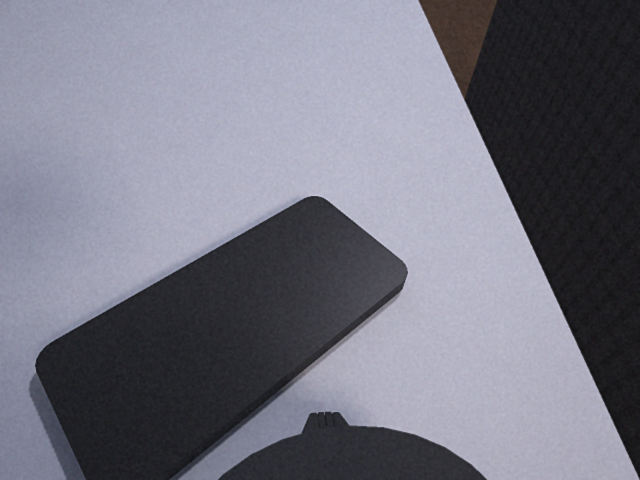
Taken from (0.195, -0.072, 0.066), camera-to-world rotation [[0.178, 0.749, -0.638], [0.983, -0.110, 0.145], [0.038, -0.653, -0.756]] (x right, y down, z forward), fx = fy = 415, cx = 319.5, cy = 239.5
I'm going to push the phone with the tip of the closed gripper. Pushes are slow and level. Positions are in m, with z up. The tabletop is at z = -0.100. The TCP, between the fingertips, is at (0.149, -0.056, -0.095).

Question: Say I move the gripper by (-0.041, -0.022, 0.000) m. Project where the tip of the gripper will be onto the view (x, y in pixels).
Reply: (256, 335)

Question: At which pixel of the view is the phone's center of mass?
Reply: (241, 314)

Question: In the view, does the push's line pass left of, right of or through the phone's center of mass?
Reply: Through it

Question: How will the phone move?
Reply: It slides along with almost no turn.

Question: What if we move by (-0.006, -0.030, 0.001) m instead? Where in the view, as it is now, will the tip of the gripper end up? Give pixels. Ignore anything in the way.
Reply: (240, 424)
